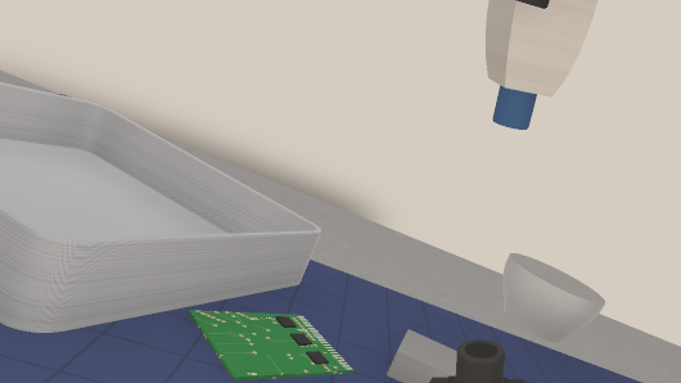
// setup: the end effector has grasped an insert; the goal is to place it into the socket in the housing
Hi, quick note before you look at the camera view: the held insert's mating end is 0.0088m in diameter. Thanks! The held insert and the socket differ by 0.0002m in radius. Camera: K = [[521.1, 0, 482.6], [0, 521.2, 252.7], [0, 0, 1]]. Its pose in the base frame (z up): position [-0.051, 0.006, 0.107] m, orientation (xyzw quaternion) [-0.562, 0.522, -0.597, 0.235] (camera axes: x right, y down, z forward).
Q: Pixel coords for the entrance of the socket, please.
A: x=481, y=349
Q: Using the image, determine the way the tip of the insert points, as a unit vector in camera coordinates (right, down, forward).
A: [-0.22, 0.89, 0.40]
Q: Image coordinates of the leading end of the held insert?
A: x=510, y=124
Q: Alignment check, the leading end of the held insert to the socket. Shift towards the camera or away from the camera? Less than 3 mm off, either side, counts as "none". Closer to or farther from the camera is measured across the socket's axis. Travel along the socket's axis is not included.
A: none
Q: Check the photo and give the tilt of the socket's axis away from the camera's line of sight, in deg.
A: 62°
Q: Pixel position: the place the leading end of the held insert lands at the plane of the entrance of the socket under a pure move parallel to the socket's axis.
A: x=493, y=353
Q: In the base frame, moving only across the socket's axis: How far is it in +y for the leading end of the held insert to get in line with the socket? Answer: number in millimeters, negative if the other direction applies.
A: 2.5
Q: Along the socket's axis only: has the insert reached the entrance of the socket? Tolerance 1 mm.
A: No
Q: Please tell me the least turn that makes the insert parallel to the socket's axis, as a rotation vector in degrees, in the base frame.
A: [-7, 8, -3]
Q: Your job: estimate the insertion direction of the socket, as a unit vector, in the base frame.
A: [0.00, -0.38, -0.92]
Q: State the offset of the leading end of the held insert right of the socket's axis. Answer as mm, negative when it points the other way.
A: 3.3
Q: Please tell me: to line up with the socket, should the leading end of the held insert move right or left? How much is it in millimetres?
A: Left, 3.3 mm
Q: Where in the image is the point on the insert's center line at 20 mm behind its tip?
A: x=531, y=34
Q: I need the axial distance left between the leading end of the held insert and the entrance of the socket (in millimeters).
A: 60.0 mm
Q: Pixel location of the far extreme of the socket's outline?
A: x=481, y=342
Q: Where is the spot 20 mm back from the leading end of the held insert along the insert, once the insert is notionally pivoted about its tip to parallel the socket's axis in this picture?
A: x=517, y=32
